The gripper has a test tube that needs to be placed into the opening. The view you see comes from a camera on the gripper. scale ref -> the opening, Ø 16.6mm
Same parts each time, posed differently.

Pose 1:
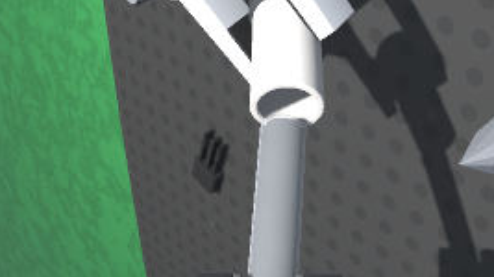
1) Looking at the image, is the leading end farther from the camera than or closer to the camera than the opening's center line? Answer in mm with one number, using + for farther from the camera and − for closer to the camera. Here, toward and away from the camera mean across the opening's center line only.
5.8
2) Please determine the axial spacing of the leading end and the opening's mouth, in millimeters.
1.3 mm

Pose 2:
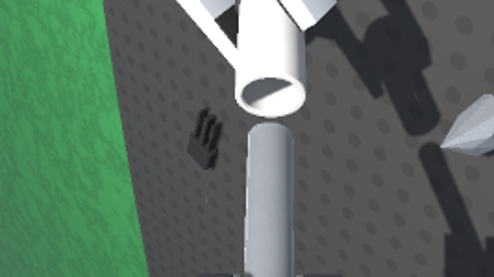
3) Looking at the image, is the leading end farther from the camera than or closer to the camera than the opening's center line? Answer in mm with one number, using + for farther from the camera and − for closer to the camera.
5.3
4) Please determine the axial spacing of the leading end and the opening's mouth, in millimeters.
9.7 mm
